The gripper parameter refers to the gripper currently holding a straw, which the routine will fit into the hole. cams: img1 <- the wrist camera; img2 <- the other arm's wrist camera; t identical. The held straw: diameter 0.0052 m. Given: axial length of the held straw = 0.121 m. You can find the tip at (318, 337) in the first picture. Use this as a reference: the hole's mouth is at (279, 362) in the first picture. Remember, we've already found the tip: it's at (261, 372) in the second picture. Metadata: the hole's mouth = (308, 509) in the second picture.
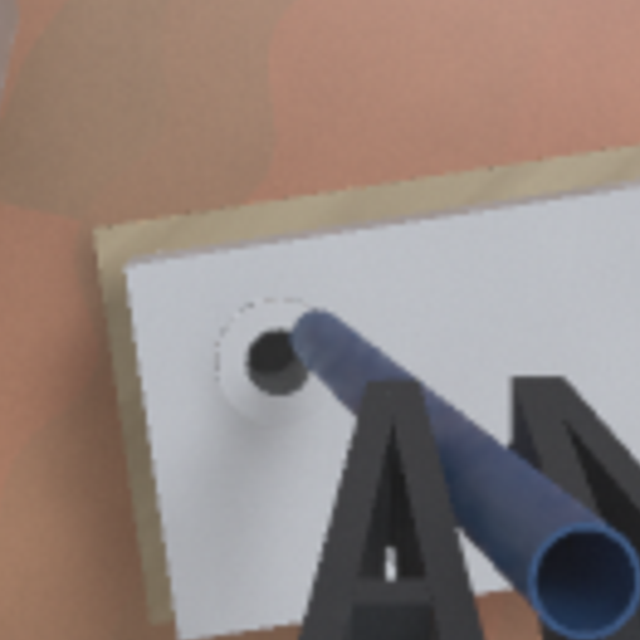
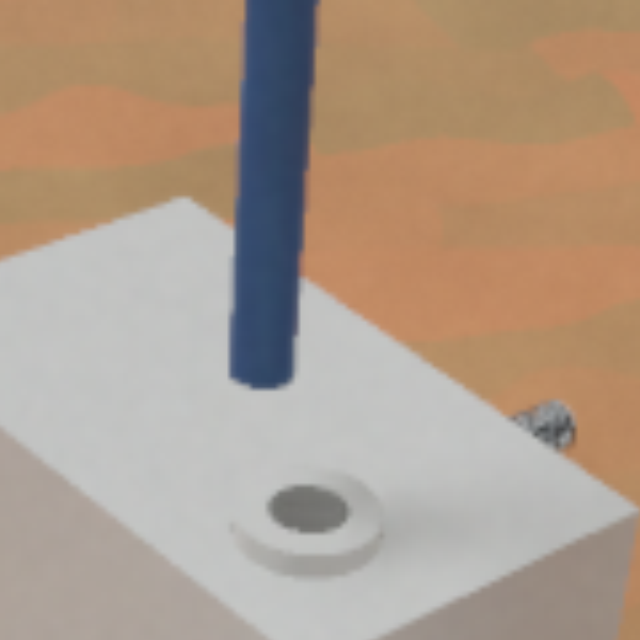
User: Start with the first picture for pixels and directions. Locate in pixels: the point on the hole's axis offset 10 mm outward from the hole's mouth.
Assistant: (283, 369)

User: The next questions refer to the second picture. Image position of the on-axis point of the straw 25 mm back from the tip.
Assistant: (278, 65)

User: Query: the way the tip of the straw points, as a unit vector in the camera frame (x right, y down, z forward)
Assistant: [-0.12, 0.74, 0.66]

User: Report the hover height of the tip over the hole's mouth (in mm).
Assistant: 11.9 mm

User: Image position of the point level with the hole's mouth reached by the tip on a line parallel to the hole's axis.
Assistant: (254, 498)

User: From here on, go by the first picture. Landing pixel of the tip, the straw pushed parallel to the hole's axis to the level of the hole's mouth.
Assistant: (311, 330)

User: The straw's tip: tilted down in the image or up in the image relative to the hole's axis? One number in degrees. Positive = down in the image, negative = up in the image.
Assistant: -2

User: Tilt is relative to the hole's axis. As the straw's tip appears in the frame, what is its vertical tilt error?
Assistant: Tip tilted up

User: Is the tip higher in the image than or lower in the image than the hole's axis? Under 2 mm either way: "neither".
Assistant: higher

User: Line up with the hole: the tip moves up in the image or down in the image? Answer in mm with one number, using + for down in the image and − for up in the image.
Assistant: 3.1

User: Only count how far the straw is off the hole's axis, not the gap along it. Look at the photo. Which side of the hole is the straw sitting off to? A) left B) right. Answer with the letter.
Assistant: B

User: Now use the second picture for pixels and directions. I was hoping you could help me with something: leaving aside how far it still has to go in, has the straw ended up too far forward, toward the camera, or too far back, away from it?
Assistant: back

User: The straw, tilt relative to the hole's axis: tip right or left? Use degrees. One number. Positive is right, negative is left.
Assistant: 0

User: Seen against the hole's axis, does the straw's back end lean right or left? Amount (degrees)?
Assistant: 0 degrees
